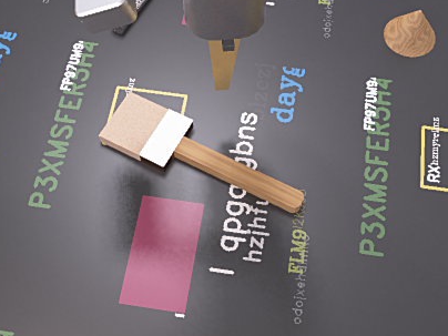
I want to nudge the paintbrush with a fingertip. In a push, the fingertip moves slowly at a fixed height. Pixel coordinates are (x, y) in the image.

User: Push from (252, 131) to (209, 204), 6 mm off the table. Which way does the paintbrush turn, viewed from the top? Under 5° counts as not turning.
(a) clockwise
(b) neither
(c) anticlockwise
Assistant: a

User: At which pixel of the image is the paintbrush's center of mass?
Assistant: (181, 147)

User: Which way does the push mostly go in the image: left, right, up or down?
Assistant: down
